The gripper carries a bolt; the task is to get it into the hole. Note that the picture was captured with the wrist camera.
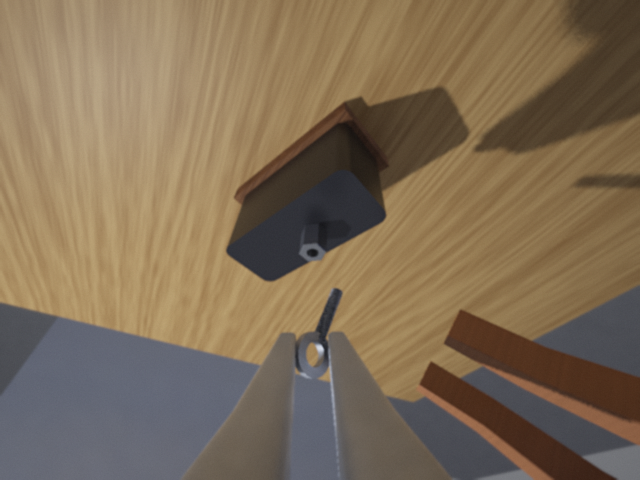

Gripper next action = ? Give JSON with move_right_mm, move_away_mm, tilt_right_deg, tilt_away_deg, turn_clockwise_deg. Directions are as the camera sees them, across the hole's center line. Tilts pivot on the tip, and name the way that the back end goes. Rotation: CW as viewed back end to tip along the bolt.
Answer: {"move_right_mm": -11.1, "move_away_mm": -2.1, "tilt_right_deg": 18, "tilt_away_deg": -5, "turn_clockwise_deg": 0}
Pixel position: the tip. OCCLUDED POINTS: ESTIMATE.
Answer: x=337, y=291
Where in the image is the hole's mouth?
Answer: x=312, y=253
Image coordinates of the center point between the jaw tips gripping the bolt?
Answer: x=312, y=342
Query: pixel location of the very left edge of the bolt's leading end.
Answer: x=331, y=289
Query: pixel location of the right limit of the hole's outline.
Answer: x=318, y=253
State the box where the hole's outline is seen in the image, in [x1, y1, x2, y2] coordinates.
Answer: [306, 248, 318, 257]
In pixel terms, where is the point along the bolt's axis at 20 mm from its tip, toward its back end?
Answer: x=320, y=334
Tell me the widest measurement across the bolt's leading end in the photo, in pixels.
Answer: 12 px
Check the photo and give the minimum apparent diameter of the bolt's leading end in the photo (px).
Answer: 6 px
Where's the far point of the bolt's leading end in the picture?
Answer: x=337, y=294
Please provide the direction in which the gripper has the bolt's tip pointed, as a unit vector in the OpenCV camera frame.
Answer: [0.36, -0.70, 0.61]
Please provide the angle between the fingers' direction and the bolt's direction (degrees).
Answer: 36°
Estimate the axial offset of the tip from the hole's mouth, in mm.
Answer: 18.9 mm
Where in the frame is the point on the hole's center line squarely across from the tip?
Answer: x=310, y=286
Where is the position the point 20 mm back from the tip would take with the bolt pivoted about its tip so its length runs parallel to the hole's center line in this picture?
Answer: x=337, y=335
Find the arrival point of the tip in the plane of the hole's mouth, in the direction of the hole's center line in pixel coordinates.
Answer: x=337, y=257
